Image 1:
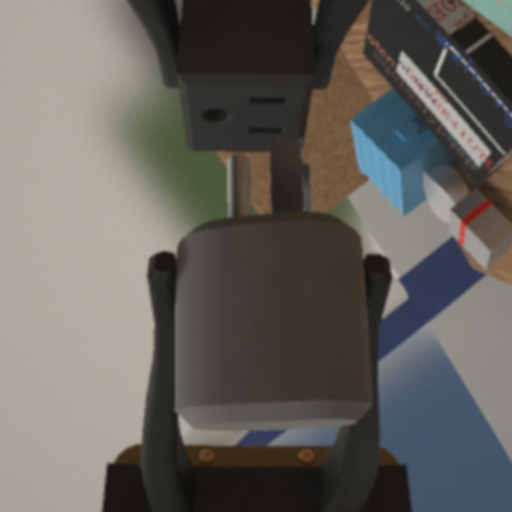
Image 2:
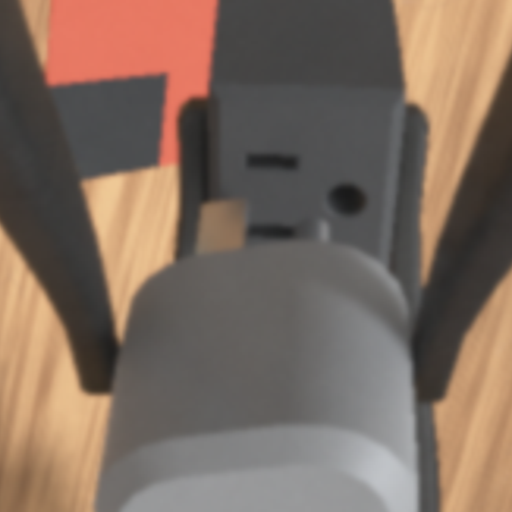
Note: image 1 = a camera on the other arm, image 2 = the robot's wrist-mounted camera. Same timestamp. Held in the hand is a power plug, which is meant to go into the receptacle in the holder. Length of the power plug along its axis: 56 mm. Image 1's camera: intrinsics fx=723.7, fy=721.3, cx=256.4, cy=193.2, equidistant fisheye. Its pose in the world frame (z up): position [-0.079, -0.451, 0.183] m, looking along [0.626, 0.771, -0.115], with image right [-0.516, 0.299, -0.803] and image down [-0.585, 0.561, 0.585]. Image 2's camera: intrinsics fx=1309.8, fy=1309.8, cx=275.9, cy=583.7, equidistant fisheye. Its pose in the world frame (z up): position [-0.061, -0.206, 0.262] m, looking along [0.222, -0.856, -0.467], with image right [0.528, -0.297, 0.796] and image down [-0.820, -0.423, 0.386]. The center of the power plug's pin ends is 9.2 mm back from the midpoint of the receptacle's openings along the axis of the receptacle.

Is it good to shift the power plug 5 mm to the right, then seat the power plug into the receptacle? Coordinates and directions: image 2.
Not yet. Turn the power plug 13° clockwise, as seen from its back end. Then make that move, and guide it straight in.
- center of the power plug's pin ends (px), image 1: [266, 155]
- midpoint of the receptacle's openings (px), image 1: [243, 116]
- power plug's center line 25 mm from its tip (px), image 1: [269, 269]
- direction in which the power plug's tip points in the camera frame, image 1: [-0.02, -0.92, 0.39]
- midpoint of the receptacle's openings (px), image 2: [305, 199]
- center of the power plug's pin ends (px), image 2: [271, 234]
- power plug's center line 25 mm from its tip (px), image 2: [264, 349]
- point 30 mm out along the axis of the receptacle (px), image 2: [306, 332]
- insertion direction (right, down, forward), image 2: [0.01, -0.79, 0.62]
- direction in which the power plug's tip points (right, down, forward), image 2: [0.03, -0.78, 0.63]
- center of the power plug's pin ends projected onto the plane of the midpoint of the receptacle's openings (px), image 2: [272, 197]
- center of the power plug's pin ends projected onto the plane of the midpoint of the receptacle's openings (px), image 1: [266, 117]
